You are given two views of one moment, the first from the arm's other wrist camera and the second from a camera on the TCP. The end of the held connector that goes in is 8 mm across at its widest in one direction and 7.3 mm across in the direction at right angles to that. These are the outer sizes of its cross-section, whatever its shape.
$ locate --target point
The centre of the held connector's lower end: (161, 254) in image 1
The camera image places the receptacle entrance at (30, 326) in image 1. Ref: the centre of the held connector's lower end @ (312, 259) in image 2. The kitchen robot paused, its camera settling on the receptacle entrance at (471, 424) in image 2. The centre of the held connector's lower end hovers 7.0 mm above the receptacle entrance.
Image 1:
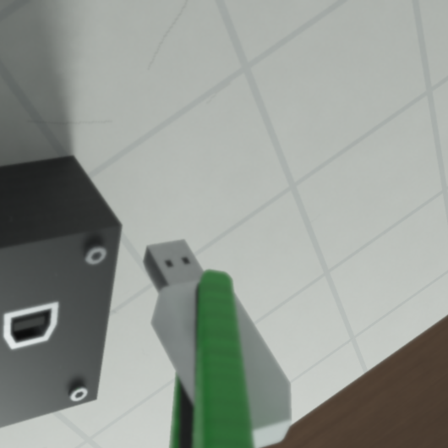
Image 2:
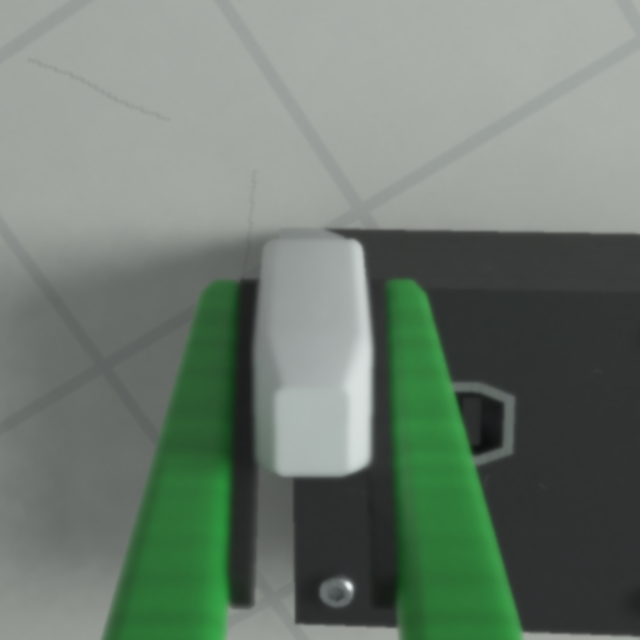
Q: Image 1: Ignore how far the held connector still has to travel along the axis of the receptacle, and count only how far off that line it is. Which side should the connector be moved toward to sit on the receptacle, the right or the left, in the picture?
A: left

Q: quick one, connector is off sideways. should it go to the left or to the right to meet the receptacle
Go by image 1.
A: to the left

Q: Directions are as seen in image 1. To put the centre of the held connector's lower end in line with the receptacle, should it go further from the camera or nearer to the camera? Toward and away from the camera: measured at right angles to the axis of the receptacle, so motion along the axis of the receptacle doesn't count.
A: Further

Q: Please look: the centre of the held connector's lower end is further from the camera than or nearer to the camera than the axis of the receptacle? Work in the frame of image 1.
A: Nearer

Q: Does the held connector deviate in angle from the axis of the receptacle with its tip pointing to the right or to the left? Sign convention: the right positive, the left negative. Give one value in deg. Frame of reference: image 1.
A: 4

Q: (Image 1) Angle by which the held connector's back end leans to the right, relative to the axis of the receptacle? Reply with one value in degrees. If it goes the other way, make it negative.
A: -4

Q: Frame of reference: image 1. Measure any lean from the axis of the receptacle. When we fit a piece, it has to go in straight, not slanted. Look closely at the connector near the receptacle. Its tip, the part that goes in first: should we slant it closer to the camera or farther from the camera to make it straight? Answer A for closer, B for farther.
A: B
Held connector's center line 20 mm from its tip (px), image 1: (205, 331)
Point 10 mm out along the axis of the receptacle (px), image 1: (49, 361)
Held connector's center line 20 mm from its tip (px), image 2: (312, 327)
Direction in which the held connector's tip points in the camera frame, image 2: [0.00, -0.36, 0.93]
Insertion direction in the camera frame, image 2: [0.08, -0.32, 0.94]
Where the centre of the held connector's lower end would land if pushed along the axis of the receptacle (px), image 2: (317, 241)
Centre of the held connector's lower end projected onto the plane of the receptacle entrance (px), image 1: (146, 232)

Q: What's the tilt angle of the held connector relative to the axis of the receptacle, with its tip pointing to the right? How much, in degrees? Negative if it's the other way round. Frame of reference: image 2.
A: -5

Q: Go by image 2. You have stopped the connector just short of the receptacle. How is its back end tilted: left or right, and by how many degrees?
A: Right, 5°
